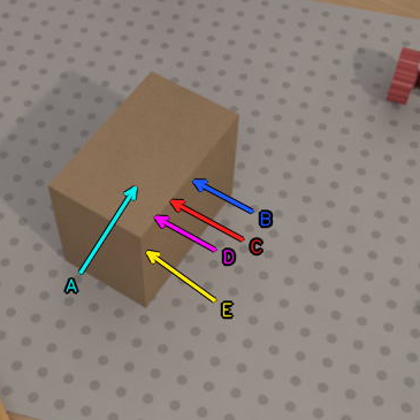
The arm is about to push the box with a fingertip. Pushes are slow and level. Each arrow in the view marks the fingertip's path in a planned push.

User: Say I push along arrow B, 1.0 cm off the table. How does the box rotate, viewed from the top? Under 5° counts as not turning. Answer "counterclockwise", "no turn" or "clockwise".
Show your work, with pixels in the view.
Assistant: The push goes from (251, 211) to (195, 181).
In the view, it goes mostly left.
The center of mass is at (148, 190). Projected to the push's height, it's at (150, 218).
The push's line passes above the center of mass.
Pushing left, above the center of mass, turns it counterclockwise.
Answer: counterclockwise
